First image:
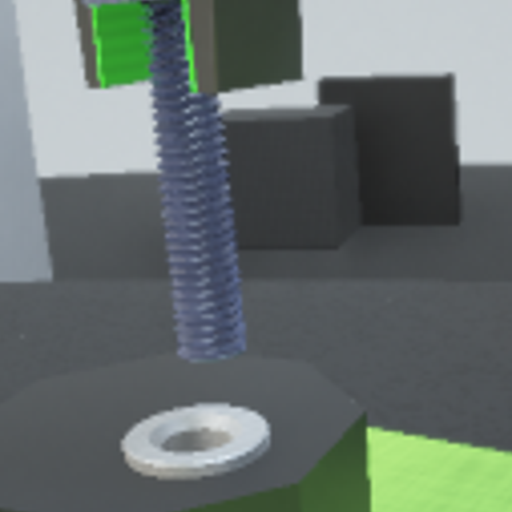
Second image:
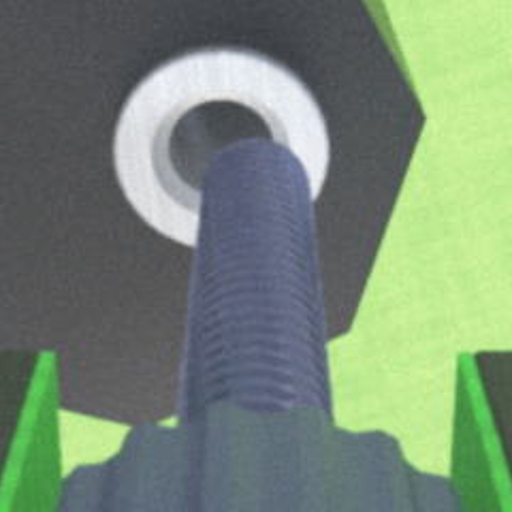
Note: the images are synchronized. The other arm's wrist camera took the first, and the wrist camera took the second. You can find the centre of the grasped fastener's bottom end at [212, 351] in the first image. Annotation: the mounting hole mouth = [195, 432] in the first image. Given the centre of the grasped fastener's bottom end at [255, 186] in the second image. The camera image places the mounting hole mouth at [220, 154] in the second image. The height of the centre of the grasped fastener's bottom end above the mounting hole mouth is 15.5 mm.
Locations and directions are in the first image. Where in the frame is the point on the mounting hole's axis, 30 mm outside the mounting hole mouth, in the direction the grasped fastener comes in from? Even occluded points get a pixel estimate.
[175, 269]
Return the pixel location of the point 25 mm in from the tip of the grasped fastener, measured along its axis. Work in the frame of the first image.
[197, 209]
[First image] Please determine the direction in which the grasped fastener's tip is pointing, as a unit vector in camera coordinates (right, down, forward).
[0.08, 0.90, 0.42]
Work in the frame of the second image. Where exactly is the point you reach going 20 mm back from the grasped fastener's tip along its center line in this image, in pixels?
[255, 276]
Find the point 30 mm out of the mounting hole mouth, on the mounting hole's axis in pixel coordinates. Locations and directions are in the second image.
[212, 276]
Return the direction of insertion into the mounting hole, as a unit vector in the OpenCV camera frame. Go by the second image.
[0.00, -0.34, 0.94]
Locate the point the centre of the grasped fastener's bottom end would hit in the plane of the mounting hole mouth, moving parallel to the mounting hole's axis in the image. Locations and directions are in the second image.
[255, 132]
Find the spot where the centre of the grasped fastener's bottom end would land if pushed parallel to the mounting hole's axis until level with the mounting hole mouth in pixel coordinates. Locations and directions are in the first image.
[222, 434]
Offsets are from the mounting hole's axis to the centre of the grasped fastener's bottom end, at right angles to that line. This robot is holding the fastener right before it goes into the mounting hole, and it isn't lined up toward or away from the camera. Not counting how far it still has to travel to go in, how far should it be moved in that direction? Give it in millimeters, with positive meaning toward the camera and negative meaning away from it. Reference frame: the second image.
-3 mm
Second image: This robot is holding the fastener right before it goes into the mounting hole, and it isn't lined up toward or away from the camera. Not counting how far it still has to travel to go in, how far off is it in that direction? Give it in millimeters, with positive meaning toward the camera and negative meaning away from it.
+3 mm
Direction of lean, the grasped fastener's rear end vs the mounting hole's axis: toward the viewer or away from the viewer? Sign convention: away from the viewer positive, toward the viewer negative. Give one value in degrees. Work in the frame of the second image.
0
